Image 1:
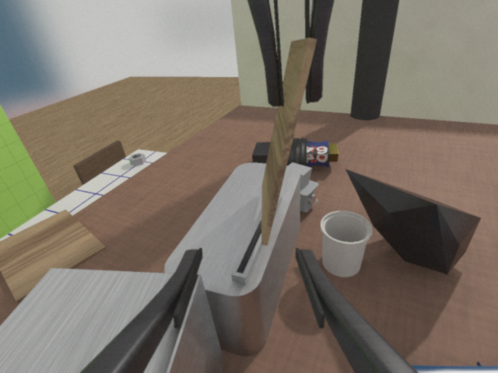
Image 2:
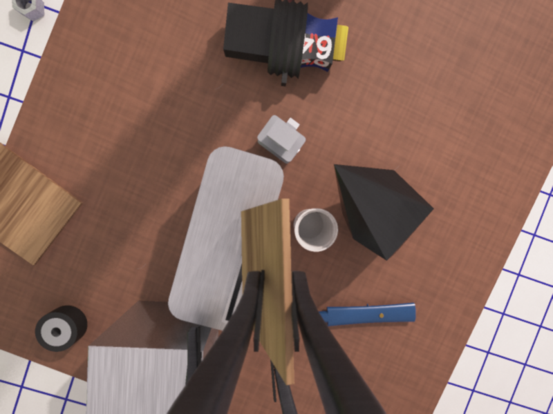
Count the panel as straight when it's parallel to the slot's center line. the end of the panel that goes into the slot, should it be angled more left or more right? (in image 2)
right
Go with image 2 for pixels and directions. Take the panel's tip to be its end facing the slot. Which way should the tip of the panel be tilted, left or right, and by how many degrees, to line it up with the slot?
Right, 11.5 degrees
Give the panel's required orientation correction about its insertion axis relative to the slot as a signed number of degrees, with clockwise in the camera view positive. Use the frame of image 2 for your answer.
16.6°
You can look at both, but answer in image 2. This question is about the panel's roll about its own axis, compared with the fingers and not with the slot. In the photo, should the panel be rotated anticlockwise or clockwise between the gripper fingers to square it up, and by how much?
It should be rotated 1.5° clockwise between the fingers.
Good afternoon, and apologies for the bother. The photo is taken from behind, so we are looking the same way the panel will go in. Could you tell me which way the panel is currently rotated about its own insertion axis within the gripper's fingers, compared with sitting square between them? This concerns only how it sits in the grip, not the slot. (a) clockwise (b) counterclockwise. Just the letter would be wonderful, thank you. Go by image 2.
b
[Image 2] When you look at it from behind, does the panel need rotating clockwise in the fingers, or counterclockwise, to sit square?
clockwise
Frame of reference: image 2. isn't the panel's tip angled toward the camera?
no
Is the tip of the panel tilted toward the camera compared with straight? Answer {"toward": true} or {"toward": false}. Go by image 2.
{"toward": false}
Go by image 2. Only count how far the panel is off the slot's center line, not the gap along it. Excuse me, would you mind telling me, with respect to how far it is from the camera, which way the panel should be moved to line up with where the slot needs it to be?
Farther from the camera
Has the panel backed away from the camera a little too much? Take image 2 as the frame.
No
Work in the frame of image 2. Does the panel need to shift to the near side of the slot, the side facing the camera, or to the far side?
far
